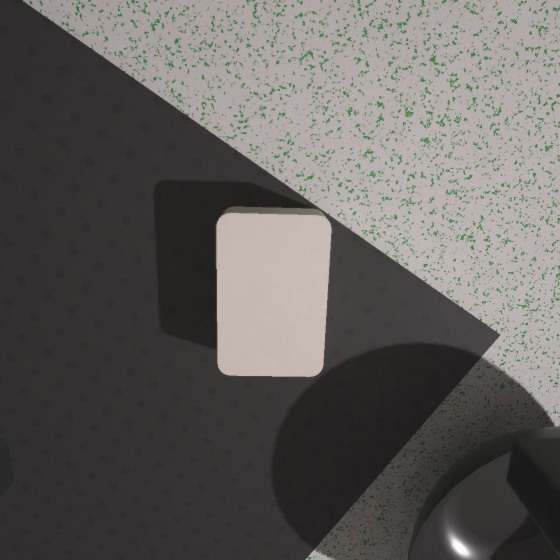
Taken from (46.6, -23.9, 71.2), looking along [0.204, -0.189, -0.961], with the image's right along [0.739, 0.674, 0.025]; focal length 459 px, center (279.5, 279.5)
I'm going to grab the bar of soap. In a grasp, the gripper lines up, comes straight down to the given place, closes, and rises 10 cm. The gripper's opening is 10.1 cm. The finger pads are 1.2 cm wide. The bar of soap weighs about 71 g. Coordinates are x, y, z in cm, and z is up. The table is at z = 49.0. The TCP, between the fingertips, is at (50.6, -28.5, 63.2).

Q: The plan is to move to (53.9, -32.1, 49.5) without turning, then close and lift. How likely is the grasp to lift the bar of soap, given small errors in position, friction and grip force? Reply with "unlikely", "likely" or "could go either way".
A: unlikely

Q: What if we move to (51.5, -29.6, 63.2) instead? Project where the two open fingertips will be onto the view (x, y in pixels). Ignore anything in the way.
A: (21, 515) and (494, 514)
